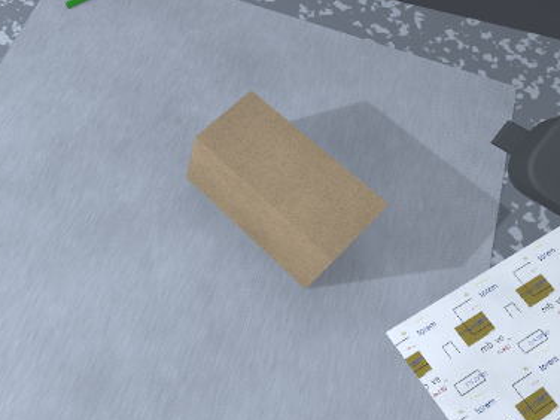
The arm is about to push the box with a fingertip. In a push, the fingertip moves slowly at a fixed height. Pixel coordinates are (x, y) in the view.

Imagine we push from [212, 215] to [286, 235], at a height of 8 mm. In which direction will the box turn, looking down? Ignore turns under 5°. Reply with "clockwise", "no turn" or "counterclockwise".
counterclockwise
